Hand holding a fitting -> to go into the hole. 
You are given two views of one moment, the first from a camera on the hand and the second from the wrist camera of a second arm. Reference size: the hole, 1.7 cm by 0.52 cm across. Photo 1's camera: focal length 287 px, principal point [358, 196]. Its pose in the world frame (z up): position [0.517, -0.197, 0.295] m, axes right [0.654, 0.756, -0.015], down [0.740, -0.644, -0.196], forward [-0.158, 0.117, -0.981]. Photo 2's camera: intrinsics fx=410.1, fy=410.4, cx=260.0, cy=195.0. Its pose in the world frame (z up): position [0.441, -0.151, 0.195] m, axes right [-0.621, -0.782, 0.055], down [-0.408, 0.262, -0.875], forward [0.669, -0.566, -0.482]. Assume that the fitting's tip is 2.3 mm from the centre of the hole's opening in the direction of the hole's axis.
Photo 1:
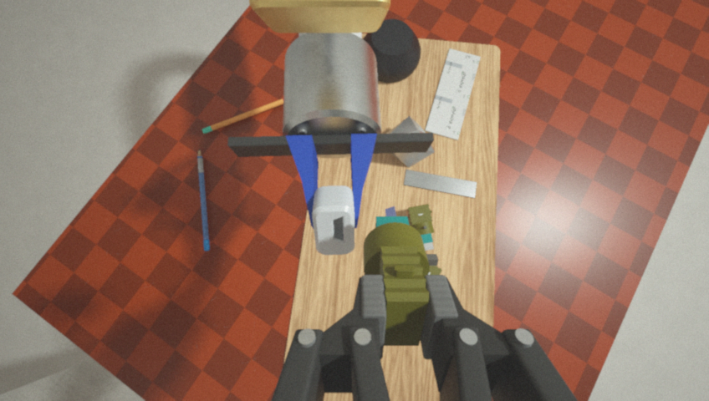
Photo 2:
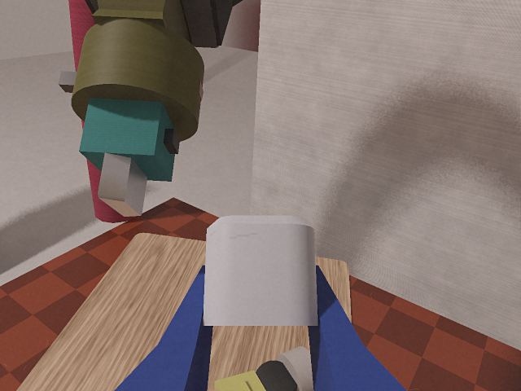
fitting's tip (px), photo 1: [388, 218]
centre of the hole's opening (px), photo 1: [338, 230]
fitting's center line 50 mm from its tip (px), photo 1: [401, 304]
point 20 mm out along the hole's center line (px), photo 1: [338, 258]
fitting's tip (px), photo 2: [122, 208]
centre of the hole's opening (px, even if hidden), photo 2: [250, 229]
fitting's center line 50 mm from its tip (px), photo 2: [155, 5]
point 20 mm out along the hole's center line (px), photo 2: [251, 146]
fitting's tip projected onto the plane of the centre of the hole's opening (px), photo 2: [121, 219]
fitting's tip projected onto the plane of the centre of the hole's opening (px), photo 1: [388, 215]

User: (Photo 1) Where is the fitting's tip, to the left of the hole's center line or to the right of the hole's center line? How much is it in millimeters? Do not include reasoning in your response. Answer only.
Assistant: right, 26 mm

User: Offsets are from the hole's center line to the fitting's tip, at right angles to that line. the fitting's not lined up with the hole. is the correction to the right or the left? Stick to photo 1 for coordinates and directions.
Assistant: to the left

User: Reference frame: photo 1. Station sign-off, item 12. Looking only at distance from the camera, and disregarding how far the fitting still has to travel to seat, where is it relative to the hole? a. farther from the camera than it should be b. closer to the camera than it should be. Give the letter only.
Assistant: b
